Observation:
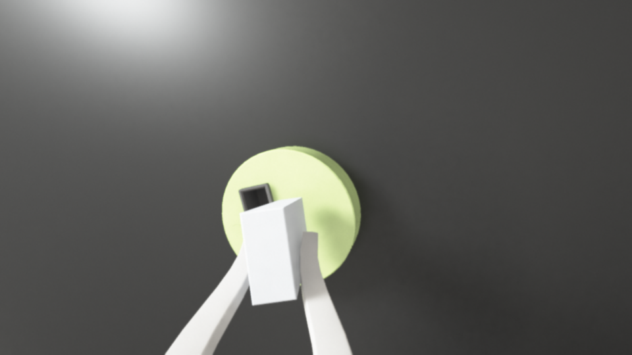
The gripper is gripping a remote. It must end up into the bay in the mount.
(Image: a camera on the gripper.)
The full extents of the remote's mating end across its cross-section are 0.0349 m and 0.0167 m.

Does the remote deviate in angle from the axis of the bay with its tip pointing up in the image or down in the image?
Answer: Down
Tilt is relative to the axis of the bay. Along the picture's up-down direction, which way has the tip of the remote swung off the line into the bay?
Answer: Downward
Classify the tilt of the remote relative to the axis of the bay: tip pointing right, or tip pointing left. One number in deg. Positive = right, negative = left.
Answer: -14
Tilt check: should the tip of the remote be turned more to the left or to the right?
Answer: right
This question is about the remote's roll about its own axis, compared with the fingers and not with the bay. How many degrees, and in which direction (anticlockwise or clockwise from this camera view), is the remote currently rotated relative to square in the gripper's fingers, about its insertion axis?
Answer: 9°, anticlockwise
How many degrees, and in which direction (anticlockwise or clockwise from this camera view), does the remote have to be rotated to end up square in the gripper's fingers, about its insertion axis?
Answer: 9°, clockwise
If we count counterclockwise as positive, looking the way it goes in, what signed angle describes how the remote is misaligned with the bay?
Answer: -5°
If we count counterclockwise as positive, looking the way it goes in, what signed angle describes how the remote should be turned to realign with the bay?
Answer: 5°
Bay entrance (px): [259, 213]
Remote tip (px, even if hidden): [294, 223]
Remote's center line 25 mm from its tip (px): [290, 227]
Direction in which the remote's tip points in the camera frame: [0.02, 0.02, 1.00]
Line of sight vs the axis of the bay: 29°
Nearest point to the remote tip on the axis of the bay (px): [252, 218]
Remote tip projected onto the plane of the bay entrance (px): [299, 218]
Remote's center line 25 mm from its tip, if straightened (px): [281, 234]
